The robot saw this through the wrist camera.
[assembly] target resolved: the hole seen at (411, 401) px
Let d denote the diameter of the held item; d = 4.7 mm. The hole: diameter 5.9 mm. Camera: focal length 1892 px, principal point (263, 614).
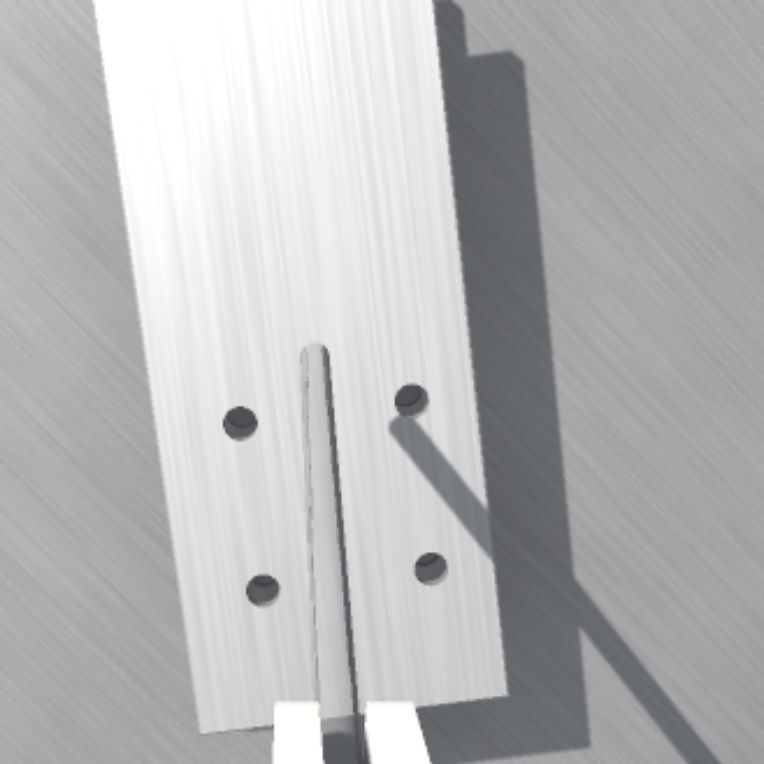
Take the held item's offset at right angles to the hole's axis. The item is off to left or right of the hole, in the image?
Left

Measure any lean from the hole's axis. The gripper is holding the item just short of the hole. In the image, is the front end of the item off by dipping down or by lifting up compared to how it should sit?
up

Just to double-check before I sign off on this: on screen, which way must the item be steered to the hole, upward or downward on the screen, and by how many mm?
Downward, 9.7 mm

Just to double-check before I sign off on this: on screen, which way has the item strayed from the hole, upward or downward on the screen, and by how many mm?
Upward, 9.7 mm
